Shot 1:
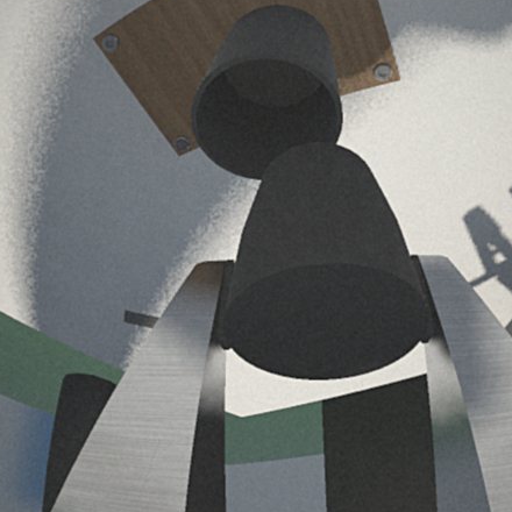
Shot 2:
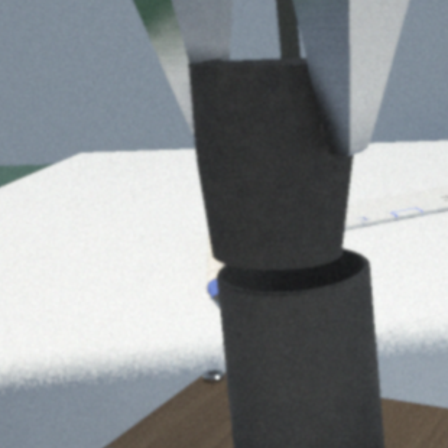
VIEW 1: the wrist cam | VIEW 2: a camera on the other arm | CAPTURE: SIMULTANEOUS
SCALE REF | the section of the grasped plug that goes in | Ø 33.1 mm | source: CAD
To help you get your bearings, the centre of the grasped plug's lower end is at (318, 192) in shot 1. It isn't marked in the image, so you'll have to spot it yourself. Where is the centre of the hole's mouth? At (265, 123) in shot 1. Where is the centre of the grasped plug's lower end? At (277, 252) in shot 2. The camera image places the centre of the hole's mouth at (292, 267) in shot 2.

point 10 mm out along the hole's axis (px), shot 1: (262, 146)
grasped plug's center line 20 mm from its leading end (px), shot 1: (321, 250)
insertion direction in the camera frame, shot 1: [-0.04, -0.85, 0.53]
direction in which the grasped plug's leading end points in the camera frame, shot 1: [-0.05, -0.80, 0.60]
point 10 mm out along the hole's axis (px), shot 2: (289, 225)
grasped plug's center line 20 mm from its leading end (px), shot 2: (274, 159)
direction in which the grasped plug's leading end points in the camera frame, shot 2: [0.03, 0.99, 0.10]
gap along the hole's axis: 9.4 mm
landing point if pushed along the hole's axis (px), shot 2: (281, 295)
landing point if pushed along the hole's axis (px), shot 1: (316, 168)
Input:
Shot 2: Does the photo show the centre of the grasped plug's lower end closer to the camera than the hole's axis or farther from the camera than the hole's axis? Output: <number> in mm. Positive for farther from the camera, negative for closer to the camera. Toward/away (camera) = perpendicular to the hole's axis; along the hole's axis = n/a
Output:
-18.3
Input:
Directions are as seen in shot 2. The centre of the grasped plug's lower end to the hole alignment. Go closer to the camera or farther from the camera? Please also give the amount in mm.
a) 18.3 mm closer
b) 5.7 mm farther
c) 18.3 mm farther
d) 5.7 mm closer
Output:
c
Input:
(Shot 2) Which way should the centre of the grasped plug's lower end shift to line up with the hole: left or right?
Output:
right
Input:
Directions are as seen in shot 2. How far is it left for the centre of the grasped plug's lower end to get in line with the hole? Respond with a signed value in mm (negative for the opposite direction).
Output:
-3.2
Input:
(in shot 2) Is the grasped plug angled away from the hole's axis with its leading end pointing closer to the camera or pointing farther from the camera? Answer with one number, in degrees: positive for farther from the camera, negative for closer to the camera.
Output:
-3
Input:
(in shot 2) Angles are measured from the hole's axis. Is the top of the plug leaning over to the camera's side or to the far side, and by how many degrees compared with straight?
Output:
To the far side, 3 degrees.
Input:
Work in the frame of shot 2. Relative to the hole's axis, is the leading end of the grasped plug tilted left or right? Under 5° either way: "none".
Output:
none
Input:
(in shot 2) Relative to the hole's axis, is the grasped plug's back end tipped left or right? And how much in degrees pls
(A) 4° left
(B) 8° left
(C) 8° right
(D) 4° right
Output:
D
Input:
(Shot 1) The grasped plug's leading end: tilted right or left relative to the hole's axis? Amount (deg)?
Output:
0°
